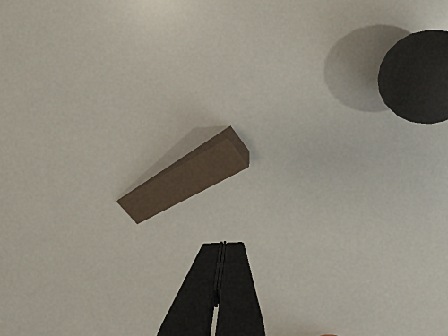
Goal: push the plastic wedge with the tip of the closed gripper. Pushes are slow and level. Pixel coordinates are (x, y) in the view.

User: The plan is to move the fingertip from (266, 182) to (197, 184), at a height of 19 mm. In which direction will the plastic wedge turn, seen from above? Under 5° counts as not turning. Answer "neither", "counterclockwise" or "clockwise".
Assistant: neither
